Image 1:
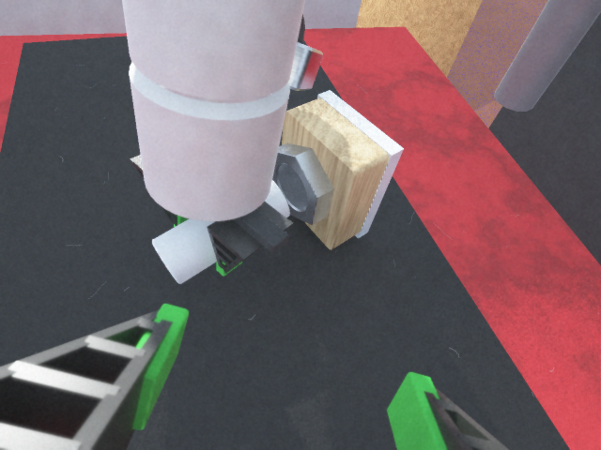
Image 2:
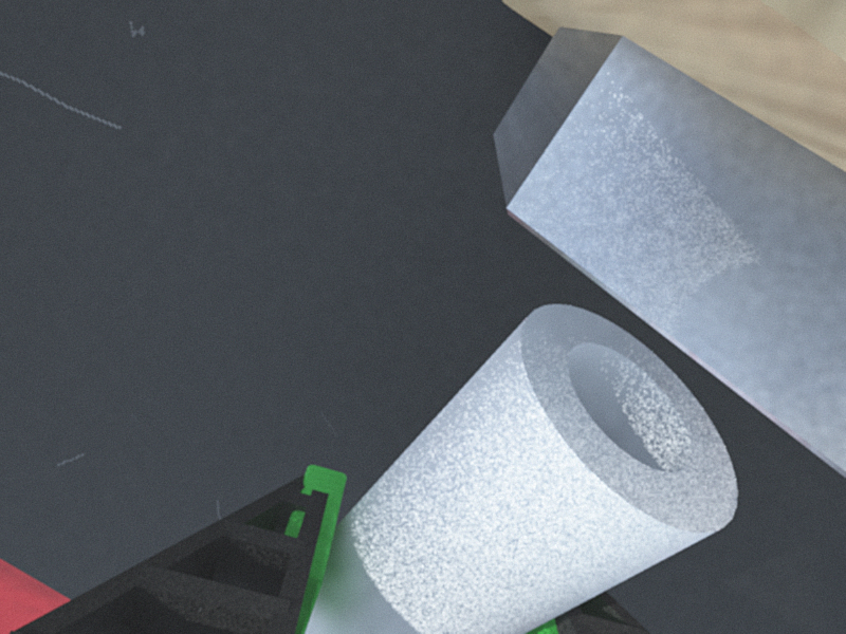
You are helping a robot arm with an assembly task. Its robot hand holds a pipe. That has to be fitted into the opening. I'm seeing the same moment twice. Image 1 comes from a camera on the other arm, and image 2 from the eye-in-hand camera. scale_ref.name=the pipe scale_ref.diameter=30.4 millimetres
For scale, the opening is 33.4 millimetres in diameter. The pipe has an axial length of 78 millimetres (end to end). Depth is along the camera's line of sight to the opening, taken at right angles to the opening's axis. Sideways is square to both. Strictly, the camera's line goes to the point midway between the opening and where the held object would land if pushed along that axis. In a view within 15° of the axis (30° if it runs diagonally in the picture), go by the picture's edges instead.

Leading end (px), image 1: (276, 196)
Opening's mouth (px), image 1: (291, 188)
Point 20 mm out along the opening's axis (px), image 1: (266, 200)
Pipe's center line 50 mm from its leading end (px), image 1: (207, 237)
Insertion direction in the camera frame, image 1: [0.80, -0.44, 0.41]
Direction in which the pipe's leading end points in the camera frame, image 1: [0.81, -0.52, 0.28]
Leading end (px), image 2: (629, 402)
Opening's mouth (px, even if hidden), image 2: (692, 285)
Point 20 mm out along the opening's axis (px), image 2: (576, 409)
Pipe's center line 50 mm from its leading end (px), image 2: (420, 569)
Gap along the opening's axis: 14 mm
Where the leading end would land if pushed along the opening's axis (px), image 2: (722, 309)
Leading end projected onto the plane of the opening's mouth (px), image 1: (293, 187)
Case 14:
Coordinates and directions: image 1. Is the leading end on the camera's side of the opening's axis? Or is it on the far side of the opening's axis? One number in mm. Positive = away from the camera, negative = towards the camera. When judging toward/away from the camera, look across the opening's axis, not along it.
-4
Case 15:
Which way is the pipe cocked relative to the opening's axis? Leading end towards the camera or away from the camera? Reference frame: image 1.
Towards
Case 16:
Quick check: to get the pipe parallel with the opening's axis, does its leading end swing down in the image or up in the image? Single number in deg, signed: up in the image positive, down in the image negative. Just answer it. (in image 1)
-4
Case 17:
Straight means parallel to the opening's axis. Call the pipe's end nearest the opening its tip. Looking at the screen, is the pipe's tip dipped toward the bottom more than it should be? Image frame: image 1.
No
